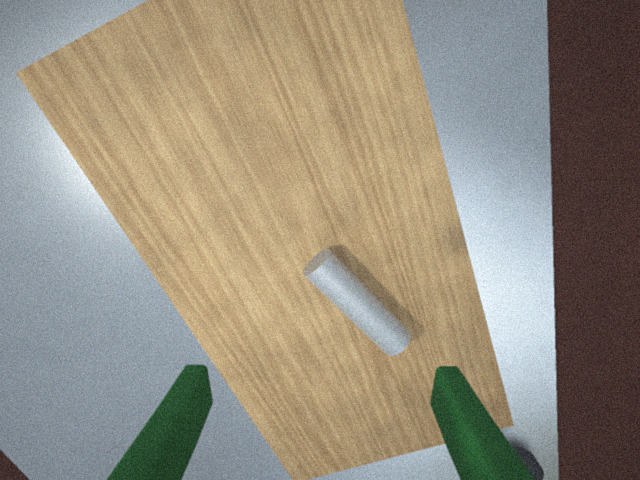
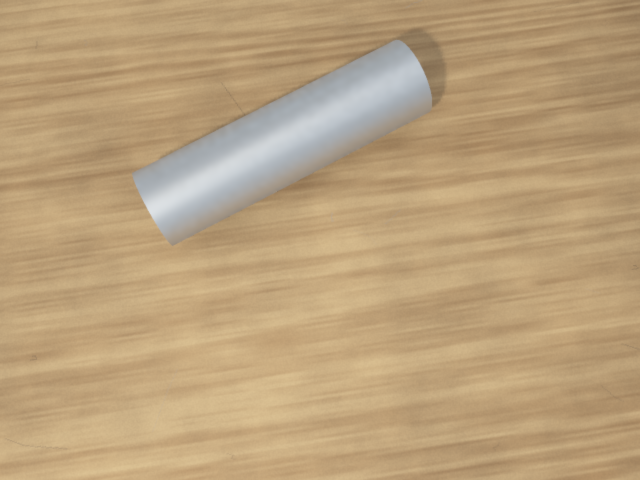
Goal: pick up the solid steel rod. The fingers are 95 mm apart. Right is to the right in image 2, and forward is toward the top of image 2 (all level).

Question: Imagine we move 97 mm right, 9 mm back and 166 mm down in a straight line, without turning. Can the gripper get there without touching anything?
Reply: Yes.
